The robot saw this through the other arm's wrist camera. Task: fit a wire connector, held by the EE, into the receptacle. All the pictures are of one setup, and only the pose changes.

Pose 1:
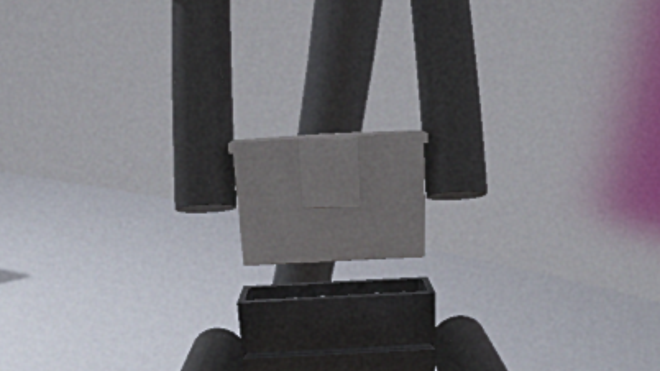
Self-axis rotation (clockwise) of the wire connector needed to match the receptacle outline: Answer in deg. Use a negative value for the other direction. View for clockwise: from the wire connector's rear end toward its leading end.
0

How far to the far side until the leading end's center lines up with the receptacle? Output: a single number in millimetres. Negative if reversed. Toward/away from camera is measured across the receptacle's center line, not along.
0

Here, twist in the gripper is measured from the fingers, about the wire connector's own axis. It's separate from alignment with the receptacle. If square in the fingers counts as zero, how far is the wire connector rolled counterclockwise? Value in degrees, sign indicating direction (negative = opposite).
0

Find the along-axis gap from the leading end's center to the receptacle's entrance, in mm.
7

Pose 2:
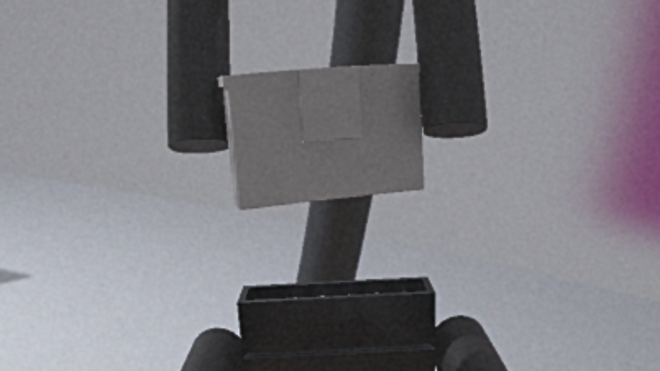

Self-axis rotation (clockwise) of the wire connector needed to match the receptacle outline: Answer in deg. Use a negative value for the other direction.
15

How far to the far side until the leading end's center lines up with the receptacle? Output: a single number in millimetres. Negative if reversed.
4

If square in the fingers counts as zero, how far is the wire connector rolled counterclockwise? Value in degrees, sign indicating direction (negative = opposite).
18

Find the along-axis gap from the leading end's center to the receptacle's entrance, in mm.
22

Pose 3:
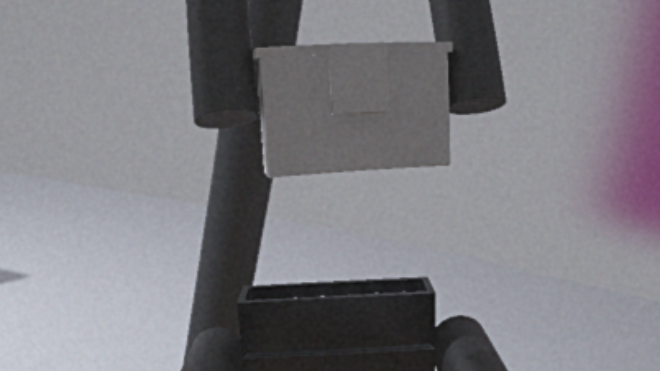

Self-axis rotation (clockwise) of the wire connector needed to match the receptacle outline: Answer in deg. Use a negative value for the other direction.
10

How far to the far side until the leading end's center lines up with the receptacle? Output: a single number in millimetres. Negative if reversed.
-1

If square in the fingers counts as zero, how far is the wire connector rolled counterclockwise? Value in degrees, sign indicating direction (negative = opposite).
0

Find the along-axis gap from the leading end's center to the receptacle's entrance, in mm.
26

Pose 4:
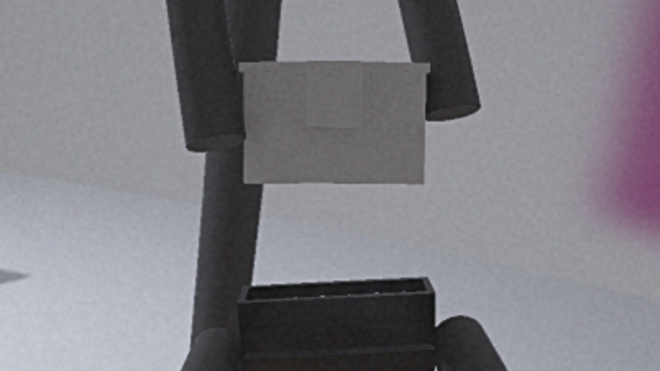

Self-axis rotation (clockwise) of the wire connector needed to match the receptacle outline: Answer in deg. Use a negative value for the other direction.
0

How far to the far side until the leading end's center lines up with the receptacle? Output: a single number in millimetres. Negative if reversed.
-6

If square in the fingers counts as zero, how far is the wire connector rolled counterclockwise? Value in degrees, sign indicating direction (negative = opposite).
-11

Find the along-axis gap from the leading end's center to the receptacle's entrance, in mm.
23

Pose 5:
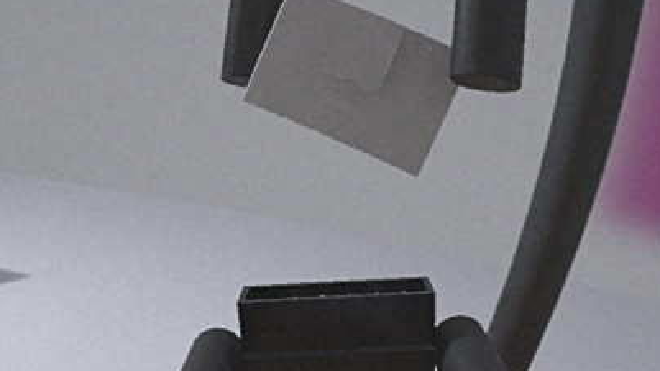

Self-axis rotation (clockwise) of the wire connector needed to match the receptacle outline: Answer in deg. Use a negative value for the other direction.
-11

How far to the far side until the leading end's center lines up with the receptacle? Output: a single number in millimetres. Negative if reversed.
2

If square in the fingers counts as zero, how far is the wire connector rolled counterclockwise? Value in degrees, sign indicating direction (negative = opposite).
22

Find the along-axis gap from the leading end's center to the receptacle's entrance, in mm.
34

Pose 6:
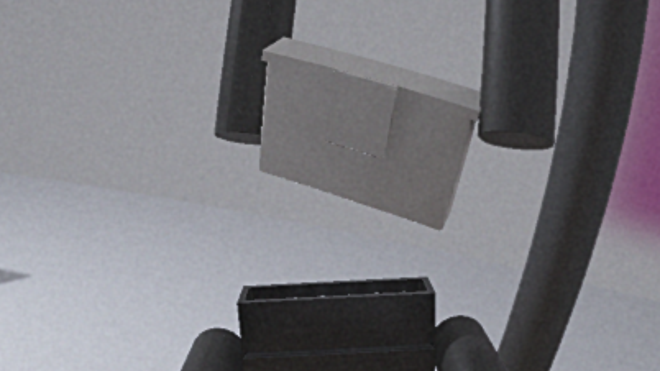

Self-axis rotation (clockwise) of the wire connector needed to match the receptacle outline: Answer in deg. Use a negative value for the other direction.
-22

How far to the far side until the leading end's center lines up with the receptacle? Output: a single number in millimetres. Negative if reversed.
7

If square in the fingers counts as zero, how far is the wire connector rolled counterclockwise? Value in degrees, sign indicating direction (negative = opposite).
5

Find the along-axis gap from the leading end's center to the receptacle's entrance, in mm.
23

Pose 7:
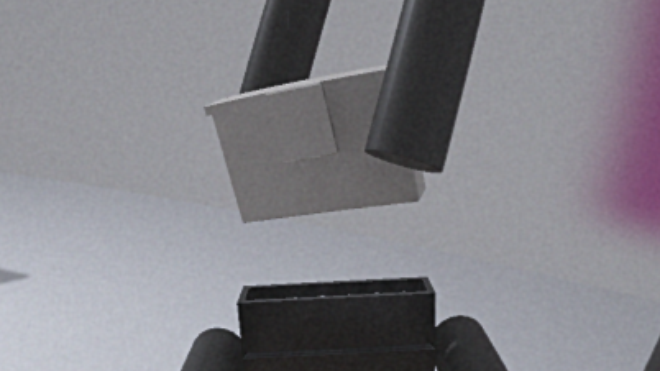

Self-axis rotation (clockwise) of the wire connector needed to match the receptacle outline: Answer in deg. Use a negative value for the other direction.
-19

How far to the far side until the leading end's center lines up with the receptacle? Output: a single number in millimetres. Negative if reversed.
3

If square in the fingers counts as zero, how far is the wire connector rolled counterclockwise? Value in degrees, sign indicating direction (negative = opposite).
32

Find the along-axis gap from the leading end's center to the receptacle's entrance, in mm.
19

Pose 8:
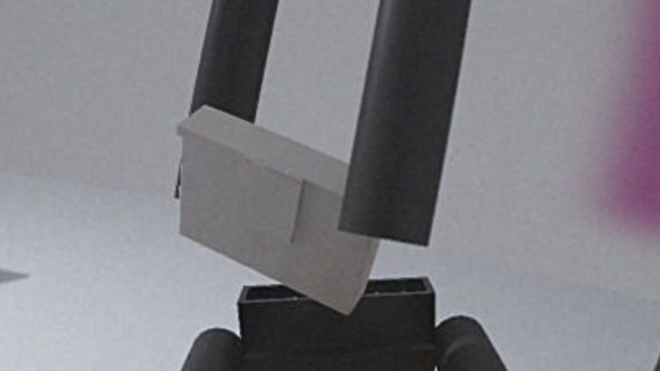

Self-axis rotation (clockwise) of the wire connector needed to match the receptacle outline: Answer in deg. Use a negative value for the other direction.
-24

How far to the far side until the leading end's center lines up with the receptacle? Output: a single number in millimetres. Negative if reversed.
11

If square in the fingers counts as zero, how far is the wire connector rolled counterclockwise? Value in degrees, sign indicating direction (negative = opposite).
23

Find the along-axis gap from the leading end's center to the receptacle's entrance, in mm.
10
